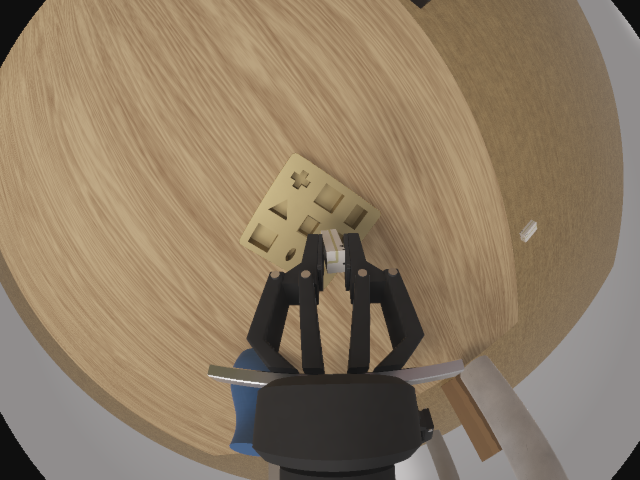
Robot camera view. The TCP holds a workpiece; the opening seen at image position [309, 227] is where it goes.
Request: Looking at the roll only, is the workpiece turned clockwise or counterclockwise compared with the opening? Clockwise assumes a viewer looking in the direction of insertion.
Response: Counterclockwise
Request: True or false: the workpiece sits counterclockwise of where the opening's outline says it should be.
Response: True.
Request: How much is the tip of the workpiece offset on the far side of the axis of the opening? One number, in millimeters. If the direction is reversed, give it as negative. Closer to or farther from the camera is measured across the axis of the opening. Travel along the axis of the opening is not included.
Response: -2.4
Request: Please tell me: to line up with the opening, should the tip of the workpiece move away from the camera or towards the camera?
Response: Away
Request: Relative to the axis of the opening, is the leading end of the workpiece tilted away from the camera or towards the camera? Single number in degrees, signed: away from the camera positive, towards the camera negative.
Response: -3.6
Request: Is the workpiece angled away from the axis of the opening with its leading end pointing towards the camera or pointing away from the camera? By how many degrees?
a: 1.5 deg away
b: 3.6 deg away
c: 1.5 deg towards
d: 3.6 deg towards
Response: d
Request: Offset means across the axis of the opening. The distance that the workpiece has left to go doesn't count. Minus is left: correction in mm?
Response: -12.4 mm
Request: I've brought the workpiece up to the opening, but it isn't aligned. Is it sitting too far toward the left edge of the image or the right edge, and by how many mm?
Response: The right edge, 12.4 mm
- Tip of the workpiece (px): (328, 238)
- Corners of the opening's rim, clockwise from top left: (308, 216), (320, 223), (309, 238), (298, 231)
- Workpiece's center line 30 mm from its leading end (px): (335, 260)
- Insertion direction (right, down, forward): [-0.12, -0.35, 0.93]
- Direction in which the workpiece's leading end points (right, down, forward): [-0.13, -0.40, 0.91]
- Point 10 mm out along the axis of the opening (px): (309, 231)
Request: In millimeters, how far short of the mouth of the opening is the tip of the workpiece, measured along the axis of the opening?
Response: Can't tell exactly from this far: about 41 to 62 mm. A closer look would settle it.
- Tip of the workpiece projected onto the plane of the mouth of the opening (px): (322, 221)
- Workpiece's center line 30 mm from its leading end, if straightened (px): (334, 257)
